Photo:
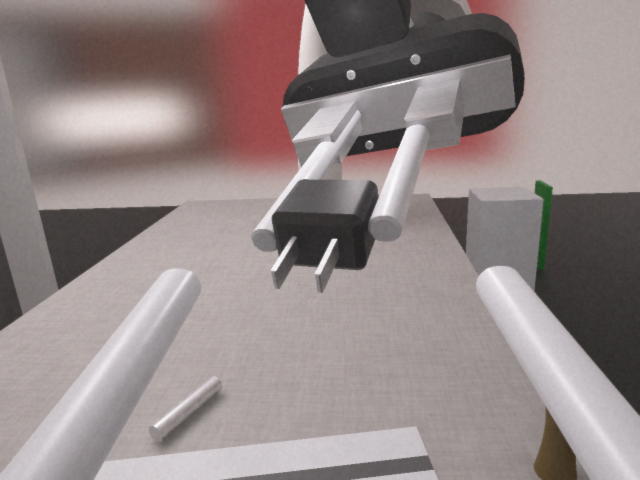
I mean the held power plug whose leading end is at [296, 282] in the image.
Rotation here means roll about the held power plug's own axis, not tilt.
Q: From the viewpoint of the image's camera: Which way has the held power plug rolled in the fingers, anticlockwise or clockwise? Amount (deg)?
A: 10° clockwise

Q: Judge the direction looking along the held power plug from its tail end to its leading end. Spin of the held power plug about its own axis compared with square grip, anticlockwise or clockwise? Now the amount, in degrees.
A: 10° anticlockwise
